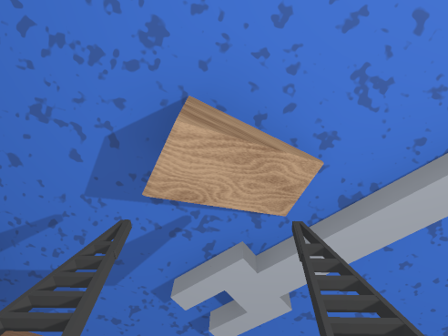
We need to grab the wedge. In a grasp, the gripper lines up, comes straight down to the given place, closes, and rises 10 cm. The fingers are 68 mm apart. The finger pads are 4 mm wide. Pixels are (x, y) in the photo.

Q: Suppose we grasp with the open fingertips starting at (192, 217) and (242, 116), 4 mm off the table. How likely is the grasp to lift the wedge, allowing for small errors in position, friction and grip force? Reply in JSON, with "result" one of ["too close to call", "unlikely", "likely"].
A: {"result": "likely"}
